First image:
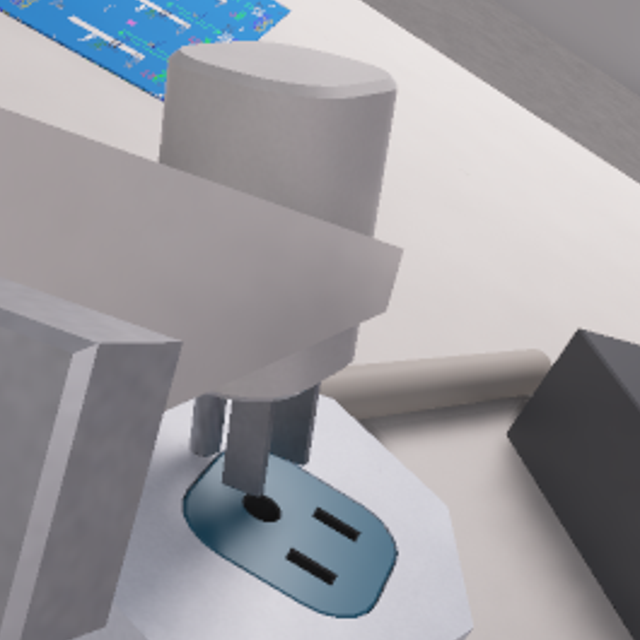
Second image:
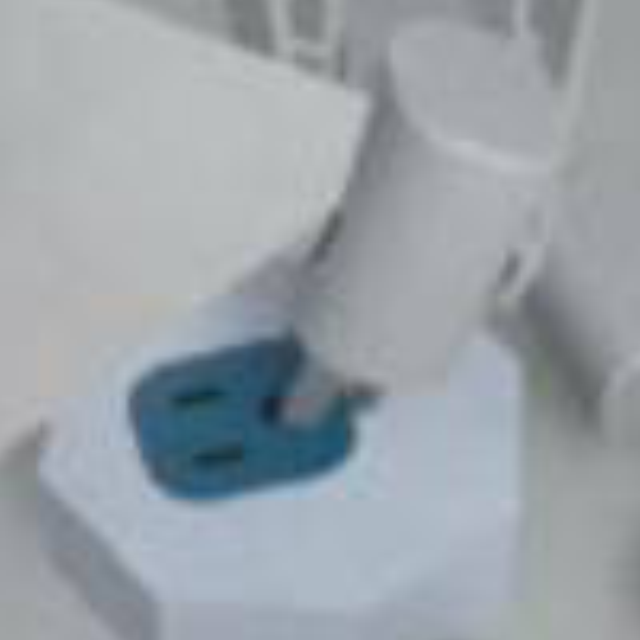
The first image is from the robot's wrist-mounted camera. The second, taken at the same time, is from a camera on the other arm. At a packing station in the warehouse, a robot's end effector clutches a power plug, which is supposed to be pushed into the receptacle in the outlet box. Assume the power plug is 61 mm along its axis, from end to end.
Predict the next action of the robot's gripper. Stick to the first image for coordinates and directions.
Tilt the power plug's back end 20° right and 3° closer to the camera, pivoting on its leading end. Turn it 13° counterclockwise, as seen from its back end. Move the power plug 12.5 mm right and 3.1 mm closer to the camera. Then push it straight in.
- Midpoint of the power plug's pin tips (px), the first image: (237, 463)
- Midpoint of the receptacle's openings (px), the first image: (295, 527)
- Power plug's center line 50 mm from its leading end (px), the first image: (278, 144)
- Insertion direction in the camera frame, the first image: [-0.51, 0.78, 0.36]
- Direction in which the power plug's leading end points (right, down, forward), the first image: [-0.19, 0.92, 0.34]
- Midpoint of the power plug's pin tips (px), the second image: (325, 398)
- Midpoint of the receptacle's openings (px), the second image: (241, 417)
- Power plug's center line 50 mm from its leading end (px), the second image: (450, 149)
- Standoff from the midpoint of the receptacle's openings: 2.8 mm
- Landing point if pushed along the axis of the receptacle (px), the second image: (325, 410)
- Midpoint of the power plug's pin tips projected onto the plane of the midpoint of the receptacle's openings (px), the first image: (229, 476)
